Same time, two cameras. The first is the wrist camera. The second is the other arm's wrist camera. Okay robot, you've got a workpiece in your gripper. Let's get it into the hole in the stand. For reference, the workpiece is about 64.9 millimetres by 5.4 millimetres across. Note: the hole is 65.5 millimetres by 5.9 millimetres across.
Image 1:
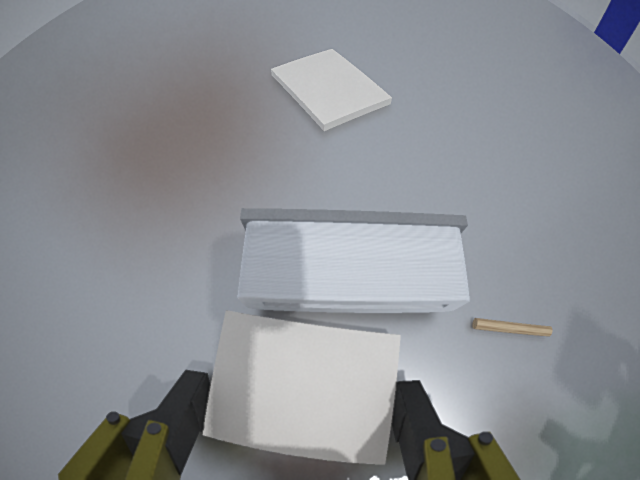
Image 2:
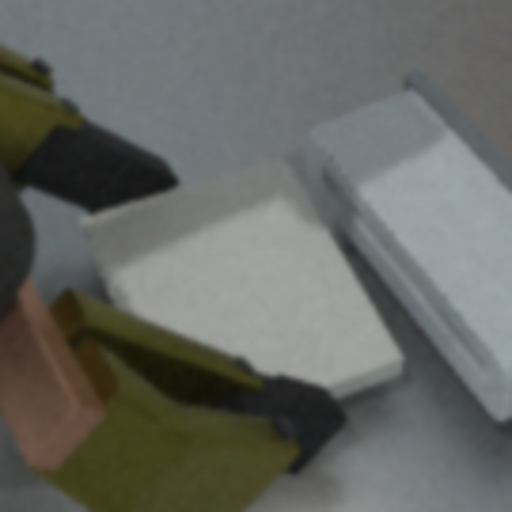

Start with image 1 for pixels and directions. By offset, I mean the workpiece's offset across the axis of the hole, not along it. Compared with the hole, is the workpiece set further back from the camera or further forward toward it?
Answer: Further back
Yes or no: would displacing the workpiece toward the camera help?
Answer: Yes
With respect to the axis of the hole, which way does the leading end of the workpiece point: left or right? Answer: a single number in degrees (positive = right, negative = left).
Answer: +6
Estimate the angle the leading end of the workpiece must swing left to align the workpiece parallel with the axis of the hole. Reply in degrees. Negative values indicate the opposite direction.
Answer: +6
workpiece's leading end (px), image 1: x=312, y=325
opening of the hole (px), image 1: x=357, y=306
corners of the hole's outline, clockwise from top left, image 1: x=261, y=301, x=449, y=304, x=443, y=307, x=264, y=305
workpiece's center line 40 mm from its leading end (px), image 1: x=295, y=432
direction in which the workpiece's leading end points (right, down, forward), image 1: [0.14, -0.90, 0.41]
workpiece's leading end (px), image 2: x=340, y=258
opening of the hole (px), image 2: x=398, y=267
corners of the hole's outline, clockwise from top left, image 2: x=321, y=164, x=486, y=366, x=485, y=383, x=322, y=182
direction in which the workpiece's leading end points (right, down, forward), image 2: [0.88, -0.30, 0.37]
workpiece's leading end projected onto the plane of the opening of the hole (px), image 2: x=361, y=248
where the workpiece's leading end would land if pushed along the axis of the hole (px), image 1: x=312, y=311
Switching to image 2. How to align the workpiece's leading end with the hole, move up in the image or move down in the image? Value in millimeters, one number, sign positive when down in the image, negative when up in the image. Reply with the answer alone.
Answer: +7.2
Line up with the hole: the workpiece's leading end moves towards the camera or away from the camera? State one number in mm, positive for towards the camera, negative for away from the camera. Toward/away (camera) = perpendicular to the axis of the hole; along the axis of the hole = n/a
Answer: +16.7
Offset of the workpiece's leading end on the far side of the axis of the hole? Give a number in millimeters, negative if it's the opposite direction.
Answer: +16.7
